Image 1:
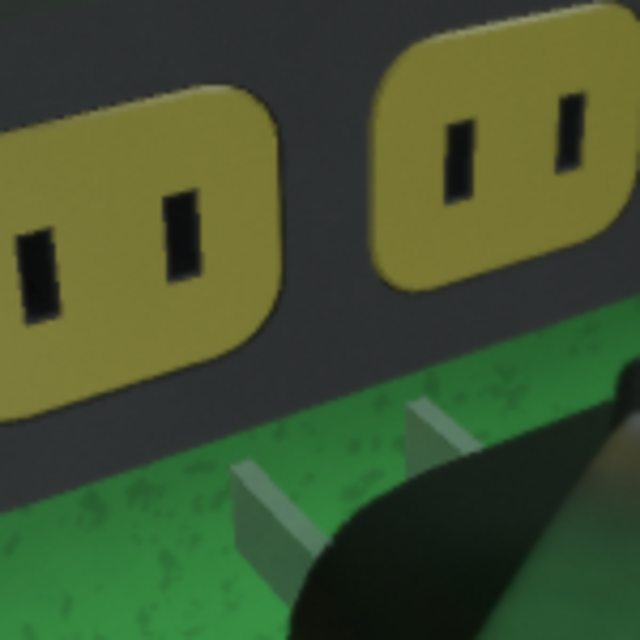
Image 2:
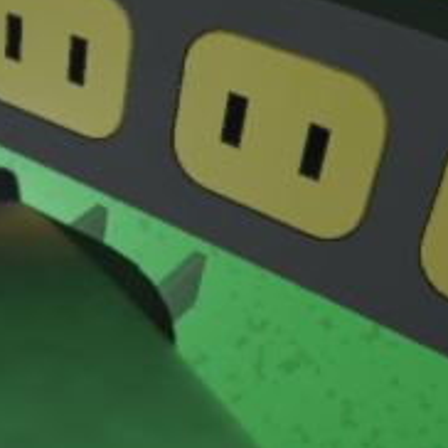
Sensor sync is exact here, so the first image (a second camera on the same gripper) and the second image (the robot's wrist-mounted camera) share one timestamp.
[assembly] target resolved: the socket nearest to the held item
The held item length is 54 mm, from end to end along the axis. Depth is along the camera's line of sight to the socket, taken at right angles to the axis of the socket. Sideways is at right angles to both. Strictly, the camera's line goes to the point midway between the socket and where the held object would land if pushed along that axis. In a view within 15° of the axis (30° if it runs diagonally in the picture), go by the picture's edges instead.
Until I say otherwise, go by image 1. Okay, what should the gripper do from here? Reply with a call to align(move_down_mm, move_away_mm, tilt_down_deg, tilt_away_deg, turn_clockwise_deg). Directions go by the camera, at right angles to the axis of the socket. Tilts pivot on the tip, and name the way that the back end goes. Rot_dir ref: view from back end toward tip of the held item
align(0.2, 0.3, 0, 0, 0)
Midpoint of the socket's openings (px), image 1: [111, 256]
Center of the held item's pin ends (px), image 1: [328, 469]
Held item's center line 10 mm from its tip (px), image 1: [415, 553]
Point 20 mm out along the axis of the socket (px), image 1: [225, 371]
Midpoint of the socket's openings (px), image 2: [273, 135]
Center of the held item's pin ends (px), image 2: [148, 250]
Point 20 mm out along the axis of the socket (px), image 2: [208, 195]
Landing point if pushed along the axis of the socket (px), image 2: [273, 138]
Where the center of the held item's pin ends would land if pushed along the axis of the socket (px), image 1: [111, 252]
